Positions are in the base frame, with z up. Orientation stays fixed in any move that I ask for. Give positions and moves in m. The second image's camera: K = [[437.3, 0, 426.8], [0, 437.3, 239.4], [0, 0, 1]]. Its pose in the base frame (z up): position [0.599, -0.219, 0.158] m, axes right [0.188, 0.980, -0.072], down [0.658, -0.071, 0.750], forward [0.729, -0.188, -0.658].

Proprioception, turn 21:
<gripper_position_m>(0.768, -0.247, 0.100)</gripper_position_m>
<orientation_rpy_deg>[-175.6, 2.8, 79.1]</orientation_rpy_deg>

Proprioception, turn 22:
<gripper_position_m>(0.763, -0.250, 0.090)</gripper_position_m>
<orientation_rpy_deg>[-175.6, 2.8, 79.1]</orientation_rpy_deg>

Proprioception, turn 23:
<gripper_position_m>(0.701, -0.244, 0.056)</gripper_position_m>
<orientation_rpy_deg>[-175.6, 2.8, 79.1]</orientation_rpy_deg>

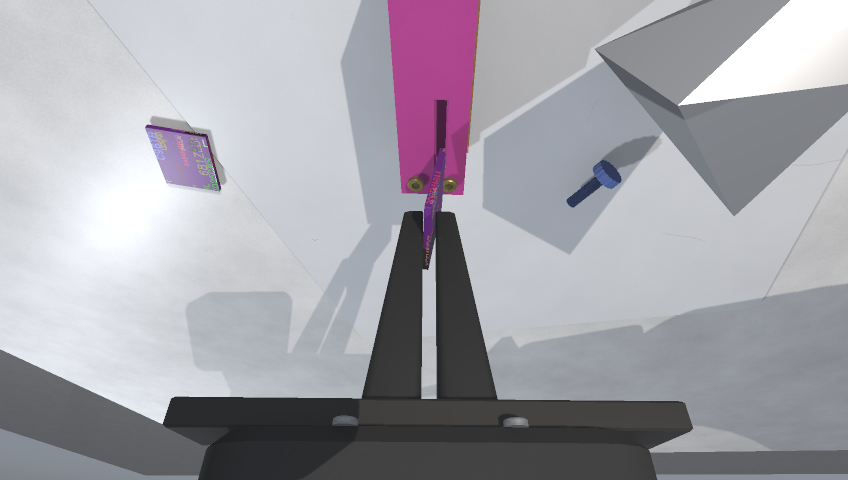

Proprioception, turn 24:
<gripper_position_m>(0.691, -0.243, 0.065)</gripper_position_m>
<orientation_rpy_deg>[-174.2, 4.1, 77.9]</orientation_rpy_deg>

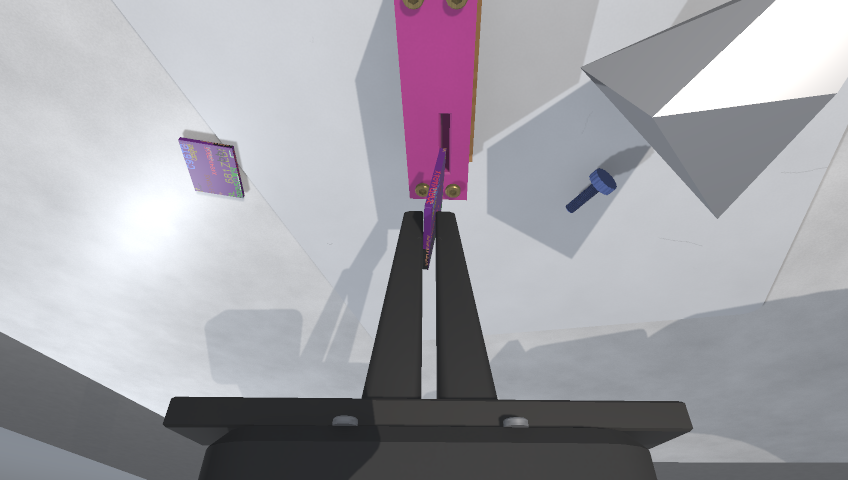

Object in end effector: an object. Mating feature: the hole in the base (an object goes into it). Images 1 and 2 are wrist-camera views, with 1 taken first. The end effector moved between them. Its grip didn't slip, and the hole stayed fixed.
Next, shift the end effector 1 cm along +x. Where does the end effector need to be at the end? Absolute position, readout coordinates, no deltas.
(0.701, -0.243, 0.065)

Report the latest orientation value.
[-174.2, 4.1, 77.9]

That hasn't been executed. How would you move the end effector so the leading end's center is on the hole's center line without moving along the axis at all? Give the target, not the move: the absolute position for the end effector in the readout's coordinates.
(0.687, -0.242, 0.065)

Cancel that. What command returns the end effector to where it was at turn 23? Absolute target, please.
(0.701, -0.244, 0.056)
